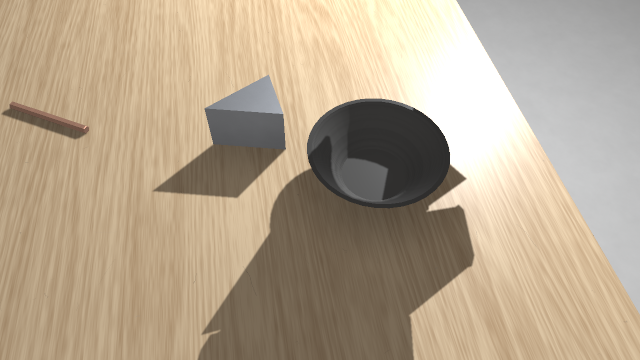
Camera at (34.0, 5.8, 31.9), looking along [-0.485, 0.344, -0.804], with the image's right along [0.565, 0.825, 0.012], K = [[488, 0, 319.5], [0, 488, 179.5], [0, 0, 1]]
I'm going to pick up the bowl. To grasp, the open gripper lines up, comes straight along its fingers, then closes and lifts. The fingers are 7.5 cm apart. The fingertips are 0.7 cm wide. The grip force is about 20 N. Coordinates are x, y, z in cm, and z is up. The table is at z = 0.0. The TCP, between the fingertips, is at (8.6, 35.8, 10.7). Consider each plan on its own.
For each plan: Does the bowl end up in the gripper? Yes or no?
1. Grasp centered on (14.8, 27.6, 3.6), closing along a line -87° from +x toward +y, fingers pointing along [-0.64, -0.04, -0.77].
No
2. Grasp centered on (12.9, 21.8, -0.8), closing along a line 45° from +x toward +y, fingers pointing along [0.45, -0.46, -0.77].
No
